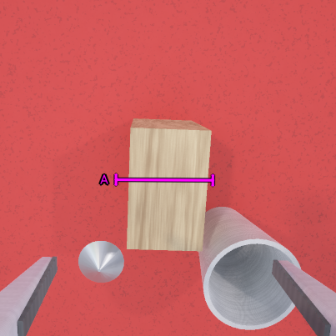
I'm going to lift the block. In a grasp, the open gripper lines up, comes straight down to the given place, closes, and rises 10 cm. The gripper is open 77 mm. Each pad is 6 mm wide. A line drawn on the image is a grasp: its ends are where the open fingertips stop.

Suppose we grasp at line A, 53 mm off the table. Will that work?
Yes
